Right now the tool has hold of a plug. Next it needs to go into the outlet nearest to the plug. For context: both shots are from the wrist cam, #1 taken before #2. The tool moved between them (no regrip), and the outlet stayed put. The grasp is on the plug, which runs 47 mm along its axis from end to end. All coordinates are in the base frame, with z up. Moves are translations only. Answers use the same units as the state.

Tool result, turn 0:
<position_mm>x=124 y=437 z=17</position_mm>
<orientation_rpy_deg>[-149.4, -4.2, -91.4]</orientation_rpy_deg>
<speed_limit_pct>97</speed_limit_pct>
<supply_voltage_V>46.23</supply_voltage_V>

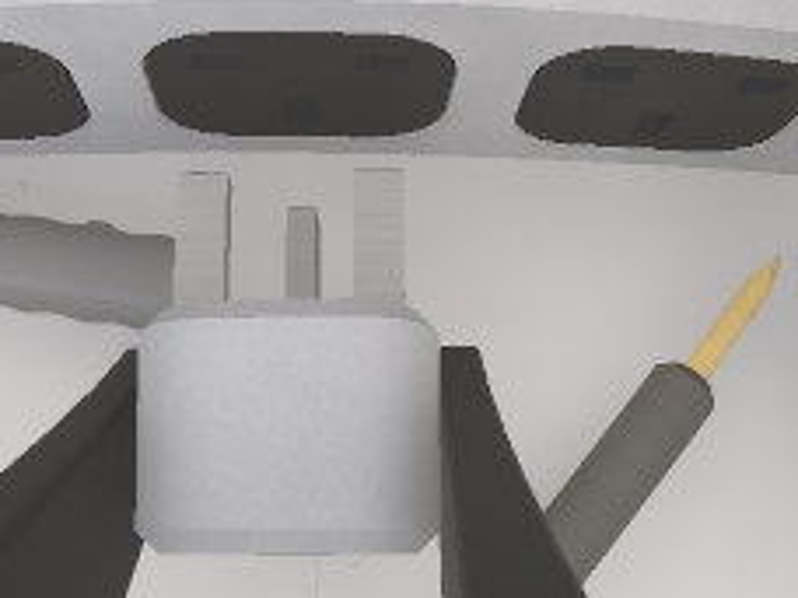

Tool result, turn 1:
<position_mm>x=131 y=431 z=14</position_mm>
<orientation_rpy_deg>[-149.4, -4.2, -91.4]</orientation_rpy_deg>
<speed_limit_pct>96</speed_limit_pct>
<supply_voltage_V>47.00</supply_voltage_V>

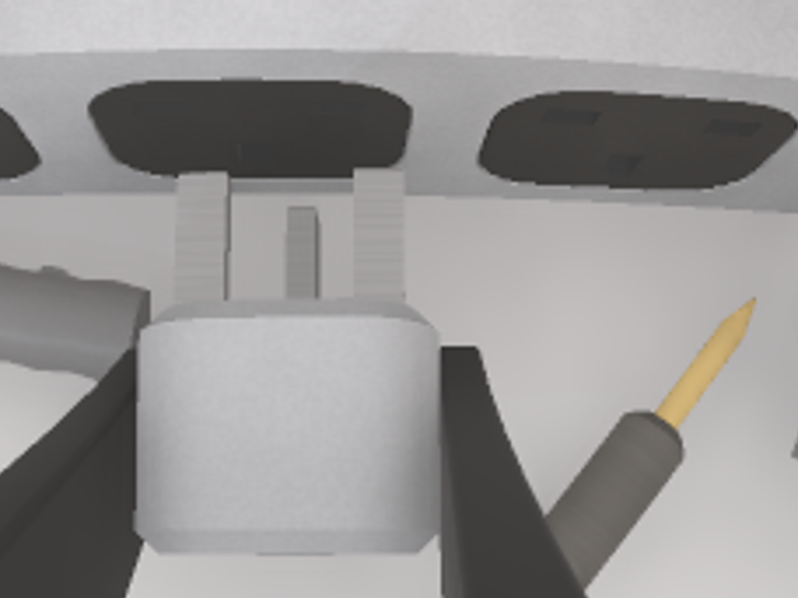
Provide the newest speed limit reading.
96%
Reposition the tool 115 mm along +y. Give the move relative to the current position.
x=0 y=115 z=0
